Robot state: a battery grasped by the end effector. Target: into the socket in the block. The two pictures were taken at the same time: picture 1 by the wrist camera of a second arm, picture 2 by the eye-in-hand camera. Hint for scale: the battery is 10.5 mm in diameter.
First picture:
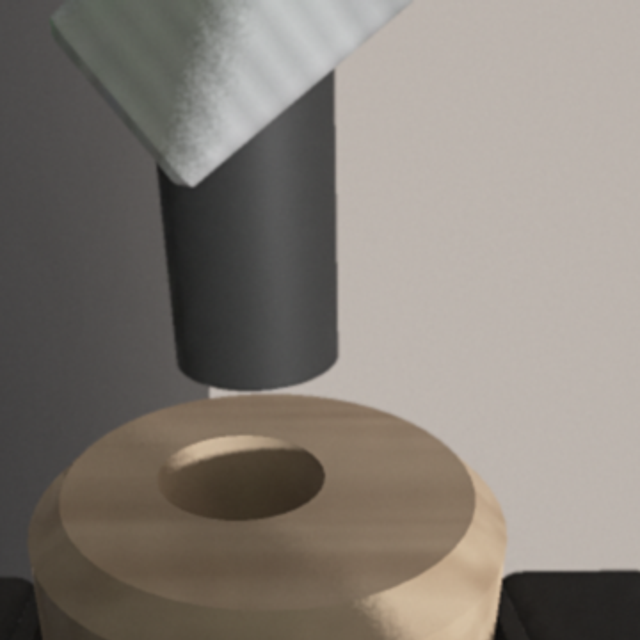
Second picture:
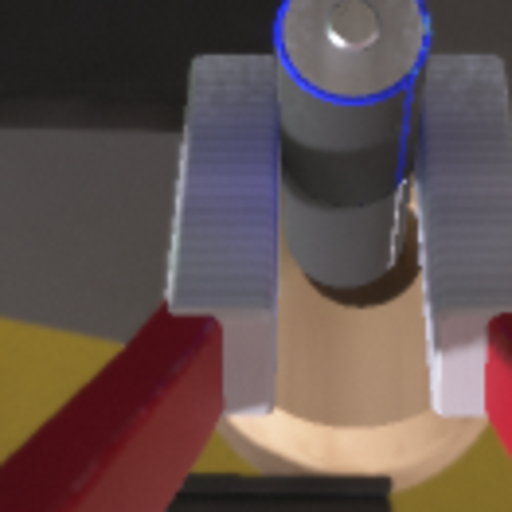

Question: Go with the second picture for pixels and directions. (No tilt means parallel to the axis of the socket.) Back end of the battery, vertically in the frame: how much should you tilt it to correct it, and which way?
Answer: 2°, down
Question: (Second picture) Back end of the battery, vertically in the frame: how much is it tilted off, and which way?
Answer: 2°, up
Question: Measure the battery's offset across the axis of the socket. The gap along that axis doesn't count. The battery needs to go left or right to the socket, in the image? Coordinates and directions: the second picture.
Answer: Right
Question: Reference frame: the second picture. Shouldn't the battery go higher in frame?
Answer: Yes
